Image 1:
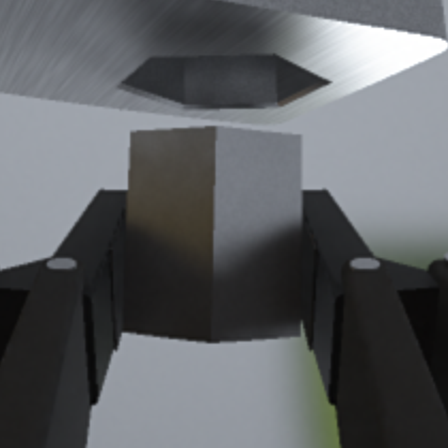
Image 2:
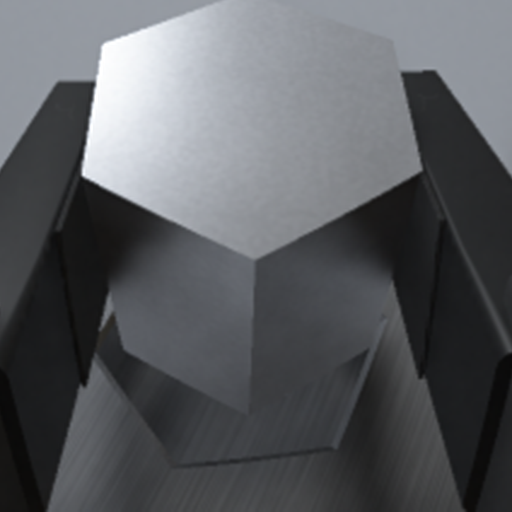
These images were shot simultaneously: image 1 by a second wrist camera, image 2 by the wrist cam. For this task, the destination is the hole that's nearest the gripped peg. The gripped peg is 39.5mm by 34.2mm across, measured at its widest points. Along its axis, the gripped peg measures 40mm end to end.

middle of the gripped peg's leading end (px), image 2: (247, 291)
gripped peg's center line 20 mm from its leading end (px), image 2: (248, 213)
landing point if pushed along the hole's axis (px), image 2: (247, 323)
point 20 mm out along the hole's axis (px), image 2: (237, 282)
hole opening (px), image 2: (239, 339)
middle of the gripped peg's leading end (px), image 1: (216, 140)
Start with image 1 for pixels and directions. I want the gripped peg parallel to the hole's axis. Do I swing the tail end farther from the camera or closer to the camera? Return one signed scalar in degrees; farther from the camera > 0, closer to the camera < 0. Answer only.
-3
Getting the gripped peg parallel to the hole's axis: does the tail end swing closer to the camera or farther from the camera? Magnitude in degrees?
3° closer
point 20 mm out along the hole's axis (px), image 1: (221, 178)
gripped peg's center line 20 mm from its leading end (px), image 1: (213, 234)
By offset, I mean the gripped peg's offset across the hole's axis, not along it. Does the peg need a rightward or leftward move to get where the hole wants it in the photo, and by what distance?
Rightward, 1 mm
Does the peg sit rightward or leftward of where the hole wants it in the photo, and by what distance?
Leftward, 1 mm
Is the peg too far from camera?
Yes
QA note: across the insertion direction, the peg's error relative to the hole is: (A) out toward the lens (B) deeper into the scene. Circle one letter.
B
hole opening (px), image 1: (222, 85)
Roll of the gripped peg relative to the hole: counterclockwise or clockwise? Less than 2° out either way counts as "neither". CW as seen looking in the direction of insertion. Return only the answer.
counterclockwise
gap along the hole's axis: 11 mm
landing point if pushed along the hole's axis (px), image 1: (216, 89)
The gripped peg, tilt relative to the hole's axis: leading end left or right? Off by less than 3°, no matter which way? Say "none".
none
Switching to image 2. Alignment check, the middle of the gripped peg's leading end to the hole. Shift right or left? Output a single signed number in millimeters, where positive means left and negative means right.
1
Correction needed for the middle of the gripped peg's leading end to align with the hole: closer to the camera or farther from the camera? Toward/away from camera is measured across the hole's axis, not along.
closer
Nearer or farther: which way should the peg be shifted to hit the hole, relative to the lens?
Nearer
